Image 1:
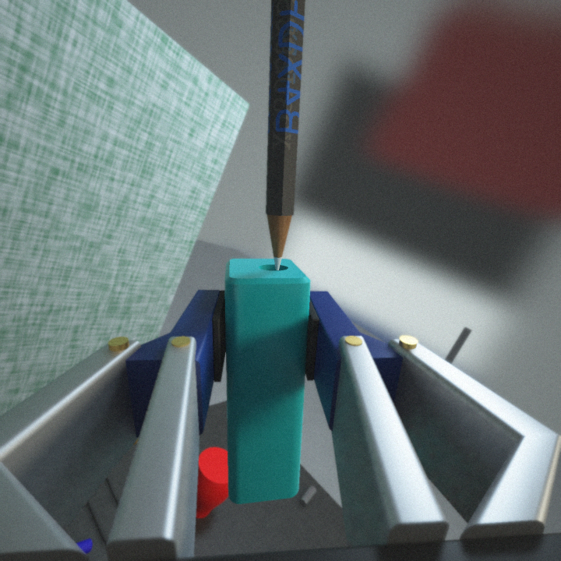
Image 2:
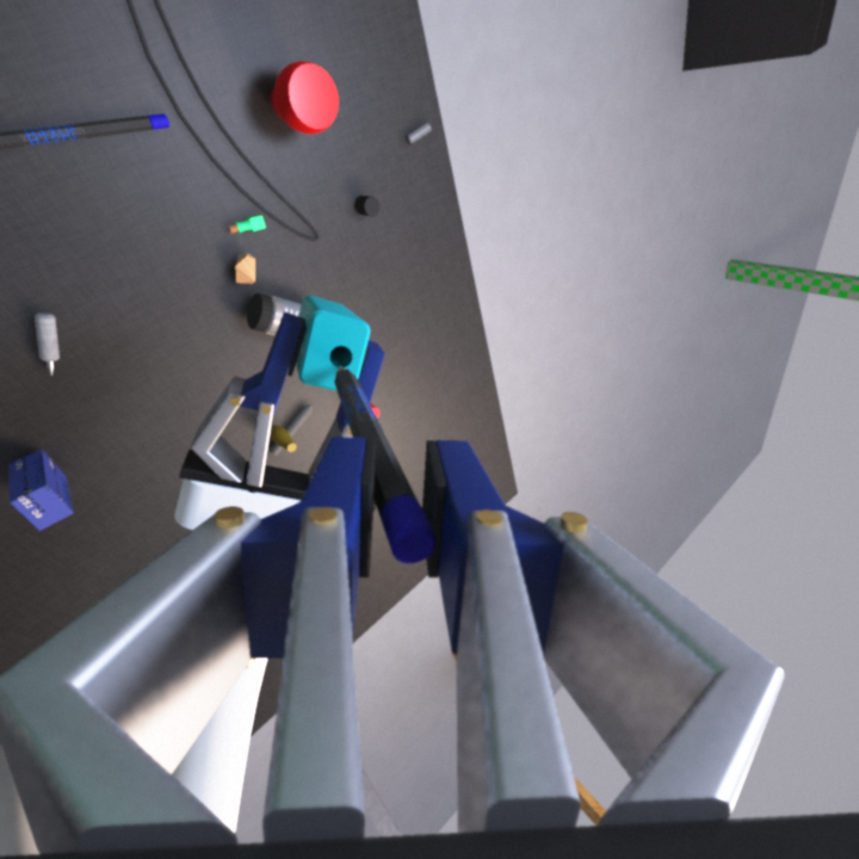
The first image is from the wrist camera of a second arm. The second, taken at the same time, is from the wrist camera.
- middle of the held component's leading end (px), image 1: [277, 270]
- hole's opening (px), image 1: [273, 267]
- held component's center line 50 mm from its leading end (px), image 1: [283, 111]
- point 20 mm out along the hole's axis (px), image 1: [274, 212]
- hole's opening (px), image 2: [341, 357]
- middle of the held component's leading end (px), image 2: [340, 367]
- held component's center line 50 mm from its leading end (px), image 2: [354, 401]
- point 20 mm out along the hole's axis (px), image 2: [346, 365]
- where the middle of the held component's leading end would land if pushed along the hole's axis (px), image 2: [340, 367]
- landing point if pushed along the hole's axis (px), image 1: [277, 270]
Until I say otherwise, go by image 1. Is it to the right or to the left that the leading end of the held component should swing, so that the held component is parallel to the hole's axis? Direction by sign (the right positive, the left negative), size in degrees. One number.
1
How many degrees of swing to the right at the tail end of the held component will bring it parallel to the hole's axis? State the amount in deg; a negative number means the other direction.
-1
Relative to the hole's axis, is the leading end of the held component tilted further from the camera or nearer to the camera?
further
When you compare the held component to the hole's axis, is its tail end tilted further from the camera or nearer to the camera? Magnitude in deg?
nearer, 3°
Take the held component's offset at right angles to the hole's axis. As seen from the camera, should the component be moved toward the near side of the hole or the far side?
far
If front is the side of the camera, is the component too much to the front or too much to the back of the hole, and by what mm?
Too much to the front, 4.9 mm.
